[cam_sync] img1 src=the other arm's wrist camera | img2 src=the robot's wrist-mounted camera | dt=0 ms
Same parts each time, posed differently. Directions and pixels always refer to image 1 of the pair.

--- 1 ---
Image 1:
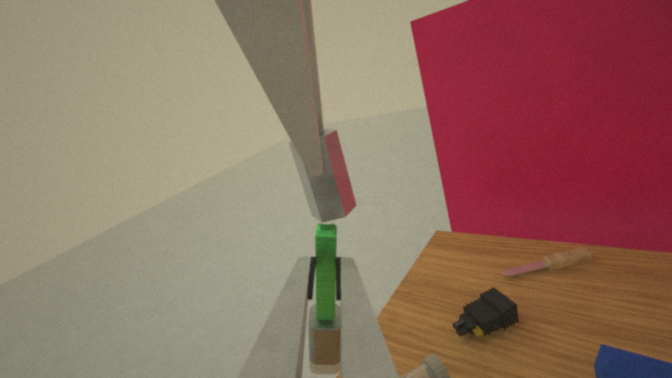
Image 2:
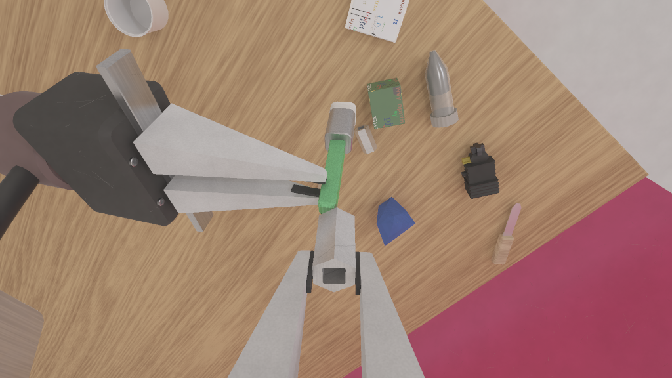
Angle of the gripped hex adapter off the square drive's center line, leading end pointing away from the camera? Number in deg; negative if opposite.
-5

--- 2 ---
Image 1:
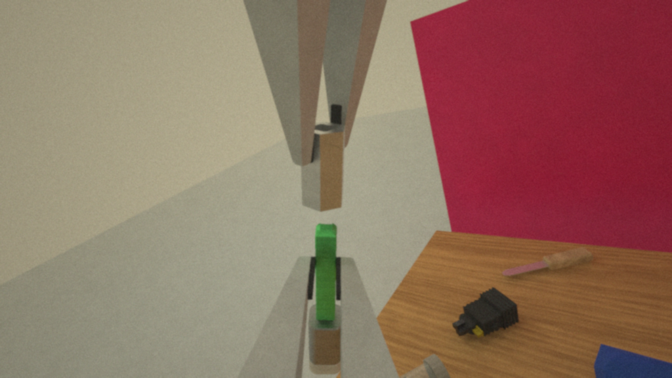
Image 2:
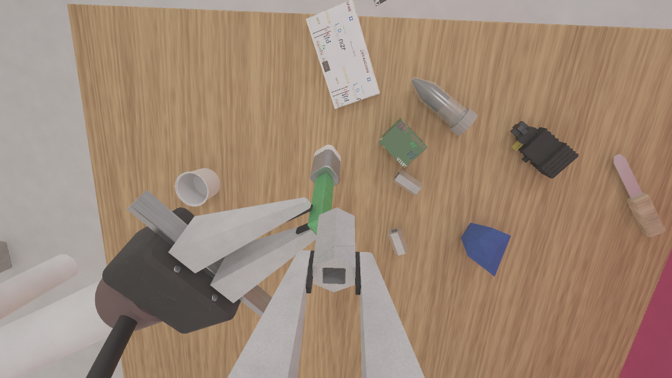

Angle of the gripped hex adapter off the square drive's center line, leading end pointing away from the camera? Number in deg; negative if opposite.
0

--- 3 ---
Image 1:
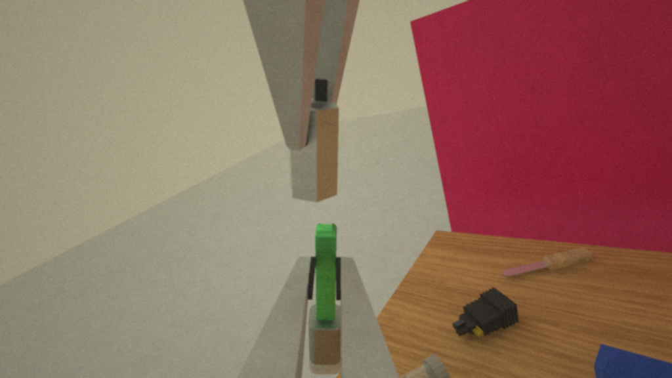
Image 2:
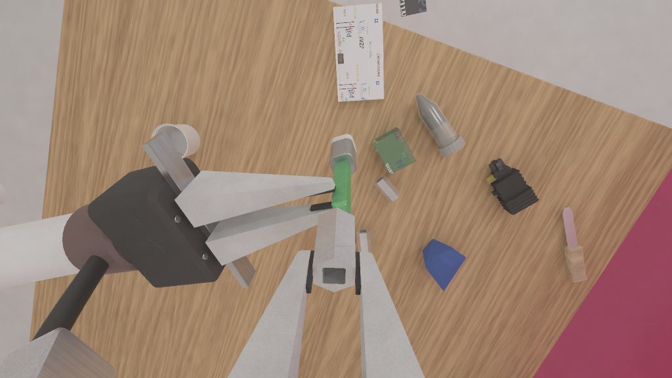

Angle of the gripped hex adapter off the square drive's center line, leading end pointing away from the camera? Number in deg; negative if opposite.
0

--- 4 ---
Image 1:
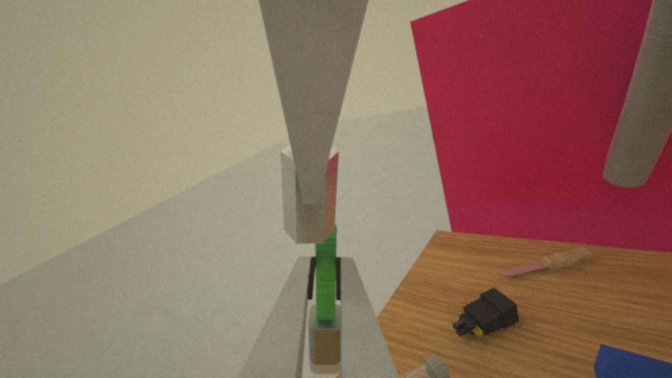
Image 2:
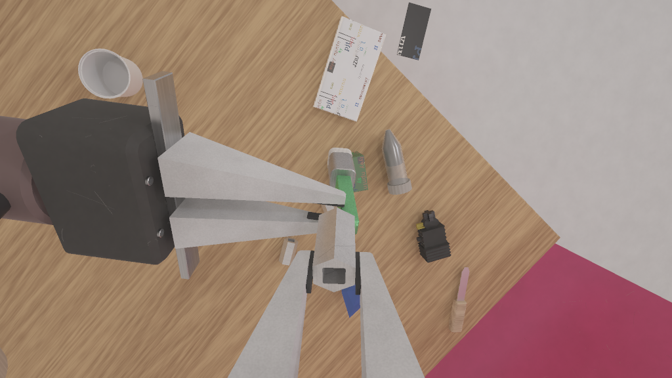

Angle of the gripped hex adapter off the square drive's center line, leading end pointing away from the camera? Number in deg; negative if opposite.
5

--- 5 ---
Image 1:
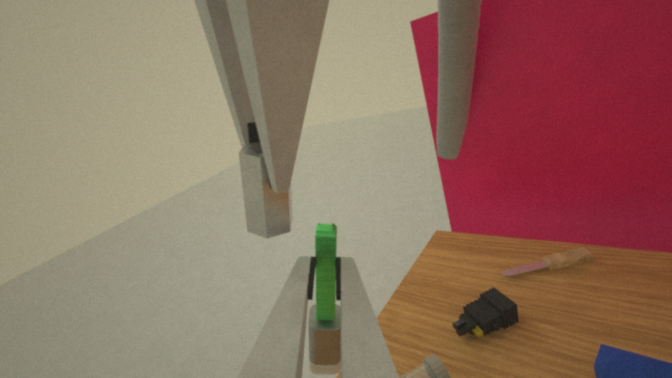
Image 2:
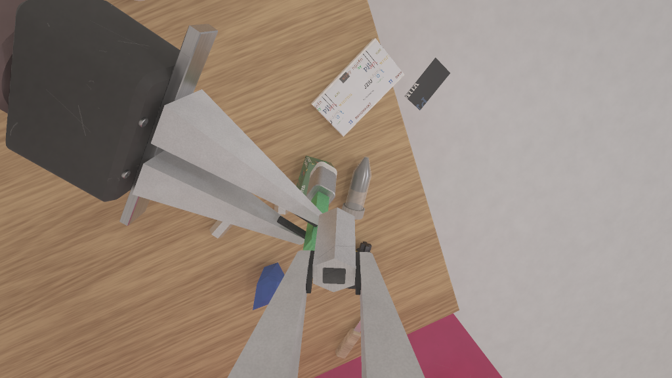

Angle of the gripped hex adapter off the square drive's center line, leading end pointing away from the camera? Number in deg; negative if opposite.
0

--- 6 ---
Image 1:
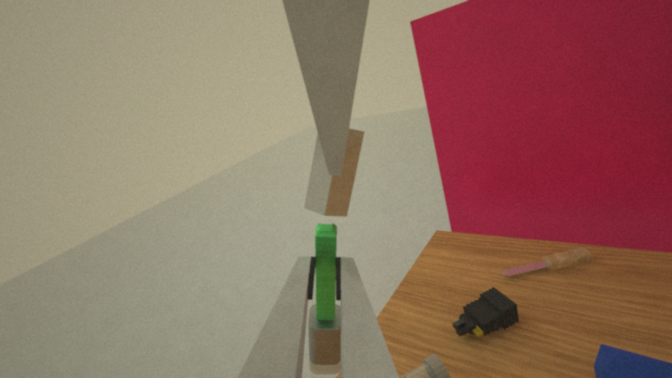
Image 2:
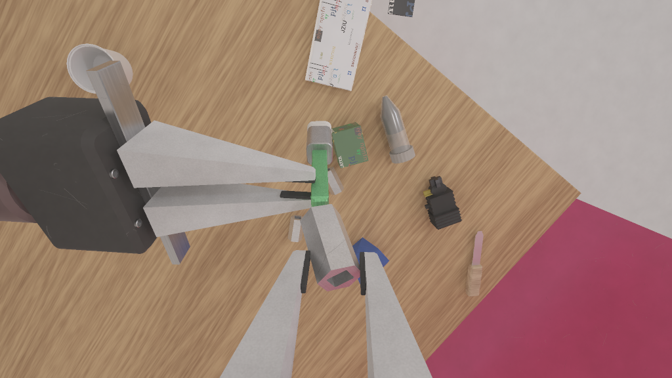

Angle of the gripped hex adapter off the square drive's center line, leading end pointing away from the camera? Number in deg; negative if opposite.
-14
